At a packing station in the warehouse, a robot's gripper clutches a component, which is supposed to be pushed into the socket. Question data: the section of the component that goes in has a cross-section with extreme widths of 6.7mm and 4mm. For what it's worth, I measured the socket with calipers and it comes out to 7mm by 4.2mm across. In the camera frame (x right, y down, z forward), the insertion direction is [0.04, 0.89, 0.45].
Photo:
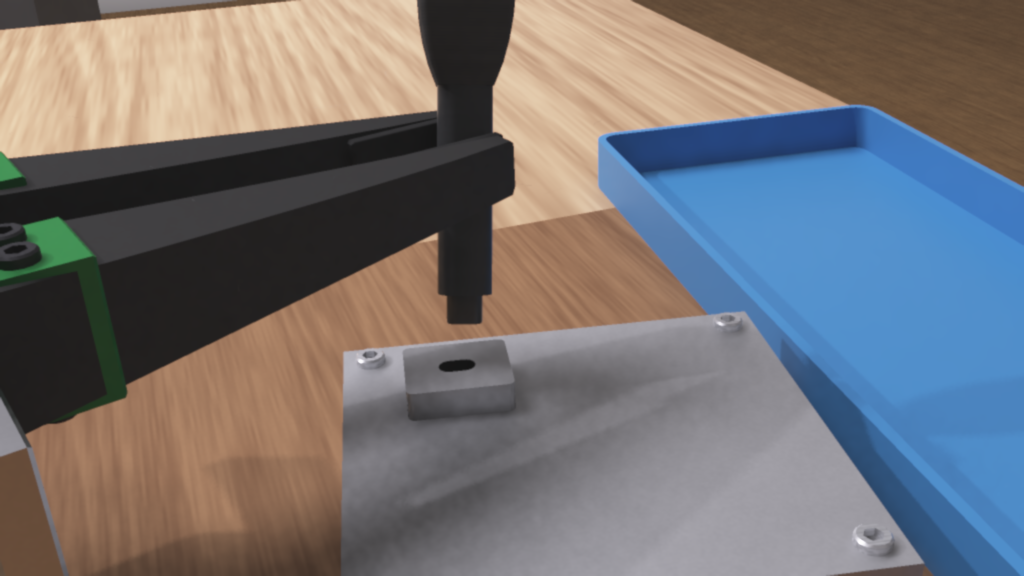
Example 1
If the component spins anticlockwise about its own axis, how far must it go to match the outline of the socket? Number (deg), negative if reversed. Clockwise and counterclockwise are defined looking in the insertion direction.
1
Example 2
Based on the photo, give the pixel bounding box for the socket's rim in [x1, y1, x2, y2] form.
[438, 359, 475, 372]
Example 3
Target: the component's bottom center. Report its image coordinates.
x=464, y=322
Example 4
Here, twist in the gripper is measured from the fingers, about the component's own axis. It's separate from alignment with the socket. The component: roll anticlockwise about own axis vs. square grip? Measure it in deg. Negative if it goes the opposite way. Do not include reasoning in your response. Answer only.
-29
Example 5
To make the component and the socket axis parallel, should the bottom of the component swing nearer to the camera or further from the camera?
Further
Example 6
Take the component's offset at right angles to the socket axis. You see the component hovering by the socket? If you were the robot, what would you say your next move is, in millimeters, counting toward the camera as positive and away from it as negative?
+3 mm
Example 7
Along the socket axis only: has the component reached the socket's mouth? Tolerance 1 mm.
No
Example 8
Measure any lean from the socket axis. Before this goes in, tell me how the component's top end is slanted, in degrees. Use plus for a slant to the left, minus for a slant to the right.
-4°
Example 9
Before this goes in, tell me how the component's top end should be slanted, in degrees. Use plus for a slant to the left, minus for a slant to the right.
+4°
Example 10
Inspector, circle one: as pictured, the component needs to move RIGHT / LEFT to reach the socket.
Left
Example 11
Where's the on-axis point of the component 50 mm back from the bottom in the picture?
x=464, y=51
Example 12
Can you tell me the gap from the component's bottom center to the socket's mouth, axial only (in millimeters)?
8 mm
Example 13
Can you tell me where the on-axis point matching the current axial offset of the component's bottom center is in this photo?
x=454, y=330
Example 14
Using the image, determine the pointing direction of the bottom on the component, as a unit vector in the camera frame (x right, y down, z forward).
[-0.01, 0.99, 0.14]
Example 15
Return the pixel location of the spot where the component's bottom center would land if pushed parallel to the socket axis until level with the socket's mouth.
x=467, y=358
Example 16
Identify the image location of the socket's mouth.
x=457, y=365
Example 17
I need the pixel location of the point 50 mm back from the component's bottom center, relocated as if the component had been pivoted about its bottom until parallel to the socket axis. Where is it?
x=446, y=60
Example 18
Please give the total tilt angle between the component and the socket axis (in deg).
19 degrees
